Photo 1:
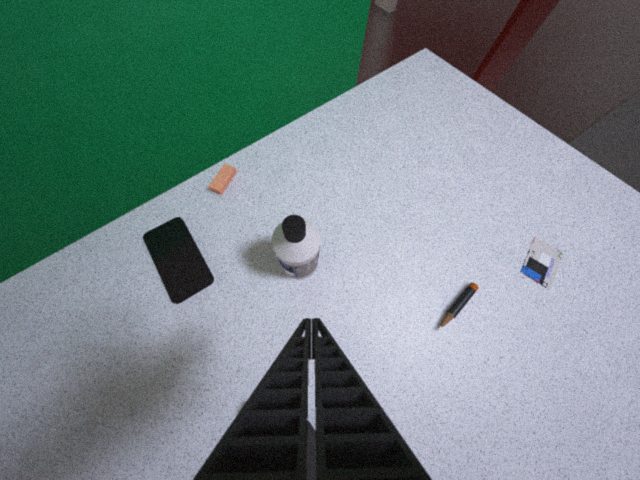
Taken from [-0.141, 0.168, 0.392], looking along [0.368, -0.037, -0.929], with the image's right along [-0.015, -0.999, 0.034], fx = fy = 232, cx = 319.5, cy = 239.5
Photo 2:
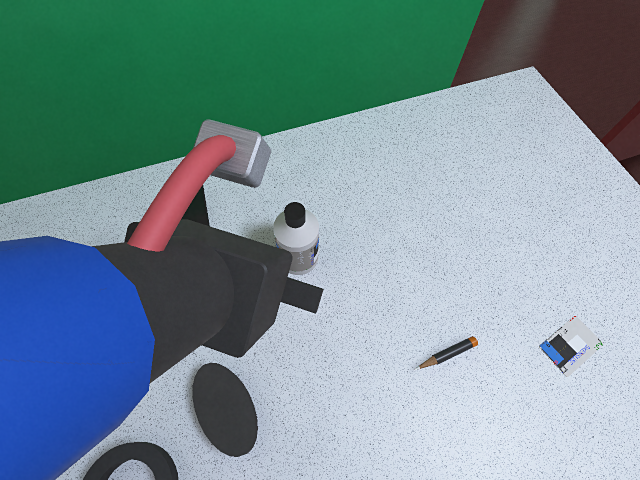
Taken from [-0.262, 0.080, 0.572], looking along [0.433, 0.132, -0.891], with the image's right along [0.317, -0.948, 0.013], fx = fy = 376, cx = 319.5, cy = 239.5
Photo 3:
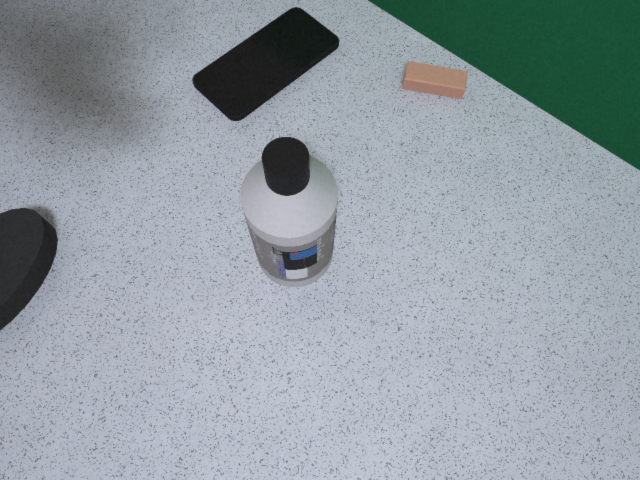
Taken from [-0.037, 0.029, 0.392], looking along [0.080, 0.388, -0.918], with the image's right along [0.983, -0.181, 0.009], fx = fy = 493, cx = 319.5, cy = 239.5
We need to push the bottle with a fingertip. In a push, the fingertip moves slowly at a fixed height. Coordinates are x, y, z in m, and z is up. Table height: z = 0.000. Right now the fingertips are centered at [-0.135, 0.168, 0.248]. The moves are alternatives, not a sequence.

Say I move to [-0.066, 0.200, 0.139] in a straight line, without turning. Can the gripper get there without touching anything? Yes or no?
Yes

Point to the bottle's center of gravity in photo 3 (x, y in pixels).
[292, 220]

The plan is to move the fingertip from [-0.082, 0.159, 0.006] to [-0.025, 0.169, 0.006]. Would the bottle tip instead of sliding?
No.
